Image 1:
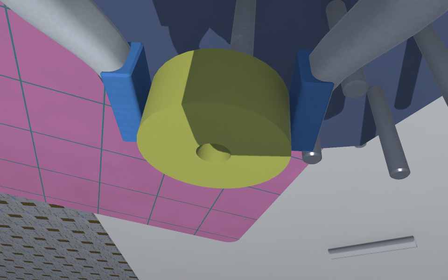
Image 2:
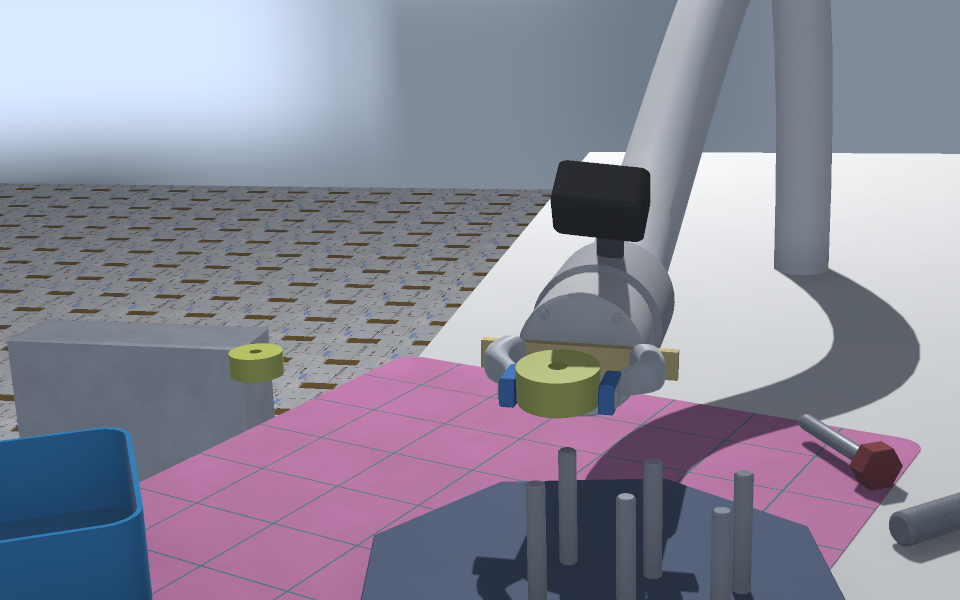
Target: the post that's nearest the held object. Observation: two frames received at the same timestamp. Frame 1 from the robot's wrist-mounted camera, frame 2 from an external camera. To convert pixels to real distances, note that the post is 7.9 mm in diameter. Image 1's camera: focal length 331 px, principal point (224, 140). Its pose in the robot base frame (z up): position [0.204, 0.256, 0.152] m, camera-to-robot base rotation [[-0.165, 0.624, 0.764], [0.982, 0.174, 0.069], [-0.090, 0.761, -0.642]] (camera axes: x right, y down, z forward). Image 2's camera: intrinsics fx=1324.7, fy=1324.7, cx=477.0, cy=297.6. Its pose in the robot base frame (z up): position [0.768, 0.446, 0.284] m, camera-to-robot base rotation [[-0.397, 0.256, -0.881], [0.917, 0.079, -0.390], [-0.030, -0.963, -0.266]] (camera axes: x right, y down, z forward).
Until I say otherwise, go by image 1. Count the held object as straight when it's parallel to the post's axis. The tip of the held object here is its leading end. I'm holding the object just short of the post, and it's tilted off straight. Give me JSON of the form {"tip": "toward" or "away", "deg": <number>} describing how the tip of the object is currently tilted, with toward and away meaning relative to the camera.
{"tip": "toward", "deg": 5}

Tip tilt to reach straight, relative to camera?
5° away from the camera.

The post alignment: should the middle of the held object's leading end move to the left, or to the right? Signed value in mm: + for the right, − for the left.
4.6

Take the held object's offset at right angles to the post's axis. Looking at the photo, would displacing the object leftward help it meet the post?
No

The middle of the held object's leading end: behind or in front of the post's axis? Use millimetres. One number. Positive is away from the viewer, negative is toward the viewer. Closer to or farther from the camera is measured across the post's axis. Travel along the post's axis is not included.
-4.3
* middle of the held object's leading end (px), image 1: (219, 102)
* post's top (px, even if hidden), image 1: (239, 68)
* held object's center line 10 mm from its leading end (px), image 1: (216, 132)
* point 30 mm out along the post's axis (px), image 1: (232, 141)
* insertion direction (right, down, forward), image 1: [0.09, -0.76, 0.64]
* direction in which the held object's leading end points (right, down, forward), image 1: [0.08, -0.82, 0.57]
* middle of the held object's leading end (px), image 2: (558, 400)
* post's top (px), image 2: (567, 449)
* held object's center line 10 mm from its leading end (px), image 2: (558, 379)
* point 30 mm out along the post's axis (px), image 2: (566, 383)
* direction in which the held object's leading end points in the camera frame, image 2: [0.04, 0.94, 0.35]
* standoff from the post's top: 20.6 mm
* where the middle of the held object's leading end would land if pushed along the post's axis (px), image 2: (559, 445)
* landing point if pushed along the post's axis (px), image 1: (226, 55)
